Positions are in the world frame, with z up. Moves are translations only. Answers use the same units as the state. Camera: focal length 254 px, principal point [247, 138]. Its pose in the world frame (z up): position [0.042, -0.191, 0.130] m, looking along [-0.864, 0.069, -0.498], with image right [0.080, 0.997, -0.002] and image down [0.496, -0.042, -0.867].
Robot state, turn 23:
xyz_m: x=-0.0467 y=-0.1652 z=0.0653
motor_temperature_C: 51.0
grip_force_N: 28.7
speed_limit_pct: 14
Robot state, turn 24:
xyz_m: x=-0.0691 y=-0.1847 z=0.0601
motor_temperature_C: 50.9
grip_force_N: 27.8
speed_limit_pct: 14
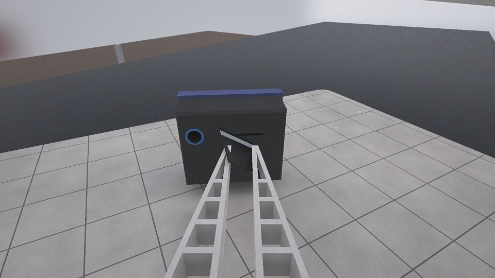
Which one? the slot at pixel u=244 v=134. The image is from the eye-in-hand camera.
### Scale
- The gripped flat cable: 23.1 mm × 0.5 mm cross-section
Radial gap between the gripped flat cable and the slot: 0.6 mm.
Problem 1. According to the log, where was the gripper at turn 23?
x=-0.0467 y=-0.1652 z=0.0653
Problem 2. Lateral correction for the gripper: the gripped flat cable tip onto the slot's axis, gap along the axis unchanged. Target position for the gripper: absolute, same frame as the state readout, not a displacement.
x=-0.0691 y=-0.1790 z=0.0543
